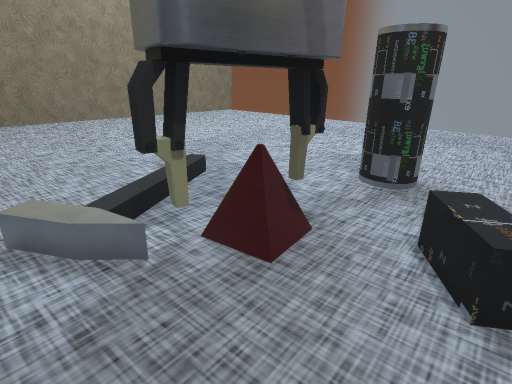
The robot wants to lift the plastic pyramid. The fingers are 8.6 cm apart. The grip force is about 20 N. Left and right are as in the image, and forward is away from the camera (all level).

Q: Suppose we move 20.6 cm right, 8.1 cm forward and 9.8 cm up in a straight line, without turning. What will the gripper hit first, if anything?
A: The plastic pyramid
